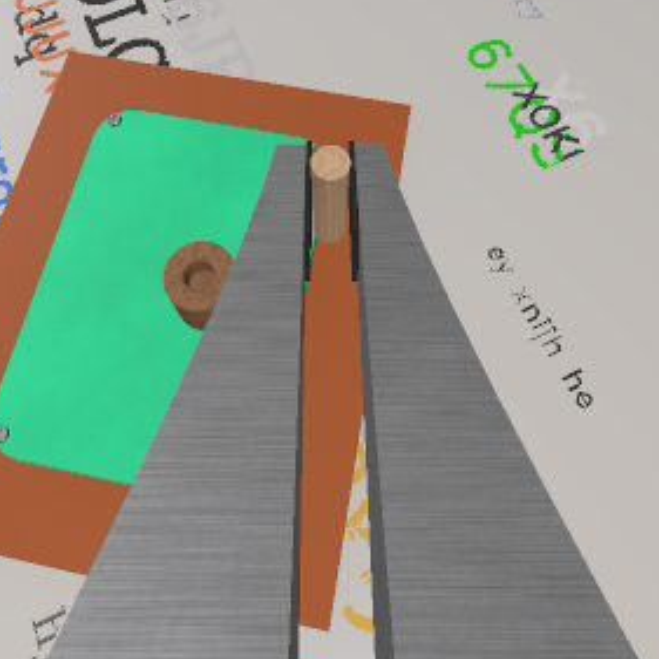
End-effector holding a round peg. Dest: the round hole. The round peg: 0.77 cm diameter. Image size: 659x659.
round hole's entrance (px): [199, 275]
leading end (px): [329, 227]
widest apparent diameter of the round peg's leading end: 33 px
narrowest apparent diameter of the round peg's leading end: 31 px
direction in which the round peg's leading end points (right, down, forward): [0.01, 0.48, 0.88]
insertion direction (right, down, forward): [0.01, 0.48, 0.88]
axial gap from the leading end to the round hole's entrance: 38.4 mm
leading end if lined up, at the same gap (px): [175, 223]
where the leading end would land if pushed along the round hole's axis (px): [328, 279]
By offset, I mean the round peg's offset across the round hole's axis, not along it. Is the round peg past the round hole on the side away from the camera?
No
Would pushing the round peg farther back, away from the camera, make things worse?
No
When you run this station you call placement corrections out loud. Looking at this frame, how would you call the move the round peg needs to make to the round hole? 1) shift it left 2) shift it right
1
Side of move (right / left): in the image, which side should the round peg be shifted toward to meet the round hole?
Left
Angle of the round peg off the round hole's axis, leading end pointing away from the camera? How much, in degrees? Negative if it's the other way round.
0
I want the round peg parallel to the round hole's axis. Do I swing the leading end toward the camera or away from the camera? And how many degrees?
0 degrees
